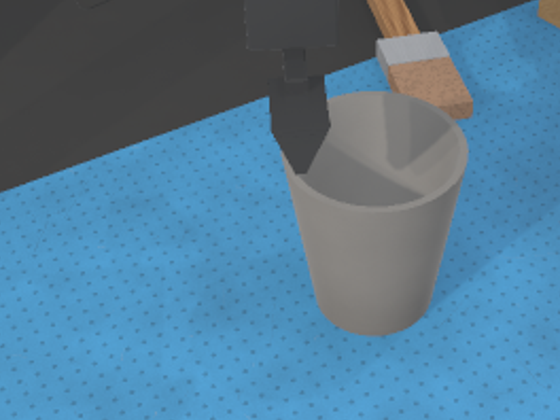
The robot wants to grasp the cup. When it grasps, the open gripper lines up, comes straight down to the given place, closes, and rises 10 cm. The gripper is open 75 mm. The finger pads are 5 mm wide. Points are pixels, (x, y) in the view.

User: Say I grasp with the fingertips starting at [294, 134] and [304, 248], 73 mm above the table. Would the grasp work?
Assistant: No
